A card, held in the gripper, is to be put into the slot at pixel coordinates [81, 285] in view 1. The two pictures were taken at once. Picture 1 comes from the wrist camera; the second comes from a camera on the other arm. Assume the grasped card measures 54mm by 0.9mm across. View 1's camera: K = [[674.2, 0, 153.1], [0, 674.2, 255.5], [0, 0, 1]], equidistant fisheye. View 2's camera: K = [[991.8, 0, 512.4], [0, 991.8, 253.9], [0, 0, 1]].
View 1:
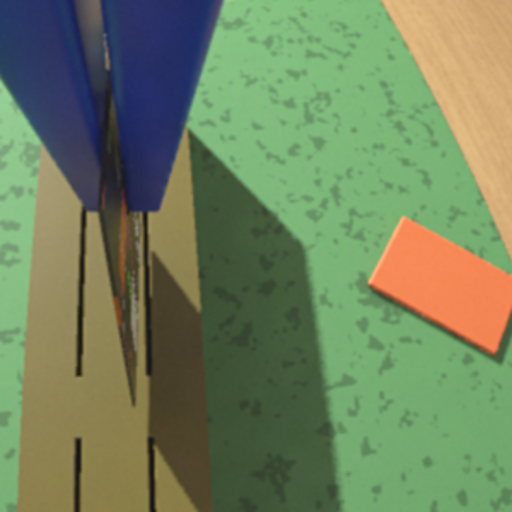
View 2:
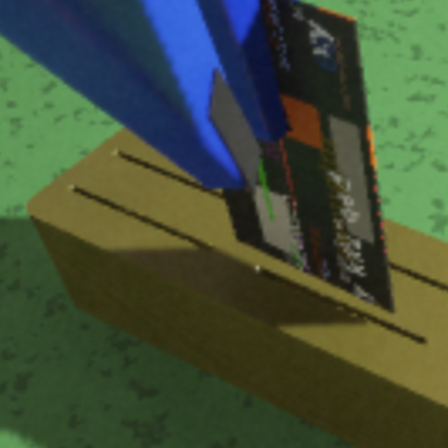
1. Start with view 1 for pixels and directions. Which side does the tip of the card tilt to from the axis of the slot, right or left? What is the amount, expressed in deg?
1° right
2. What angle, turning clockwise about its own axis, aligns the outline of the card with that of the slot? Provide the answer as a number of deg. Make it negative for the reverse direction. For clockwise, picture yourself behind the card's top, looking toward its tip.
-2
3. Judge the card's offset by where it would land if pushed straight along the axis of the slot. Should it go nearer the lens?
No
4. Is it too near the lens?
Yes
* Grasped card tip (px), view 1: (136, 311)
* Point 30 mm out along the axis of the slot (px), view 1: (69, 225)
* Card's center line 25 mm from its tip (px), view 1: (131, 264)
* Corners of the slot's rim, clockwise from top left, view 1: (81, 208), (87, 207), (82, 374), (76, 374)
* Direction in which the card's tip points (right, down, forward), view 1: [0.03, 0.52, 0.85]
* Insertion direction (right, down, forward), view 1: [0.01, 0.52, 0.85]
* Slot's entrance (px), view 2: (378, 260)
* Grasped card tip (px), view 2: (312, 275)
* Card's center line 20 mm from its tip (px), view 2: (301, 219)
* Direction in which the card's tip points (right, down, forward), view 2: [0.01, 0.72, 0.70]
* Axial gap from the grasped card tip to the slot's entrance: 3.3 mm
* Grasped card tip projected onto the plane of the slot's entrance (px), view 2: (314, 283)
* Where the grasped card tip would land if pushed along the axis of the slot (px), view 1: (137, 316)
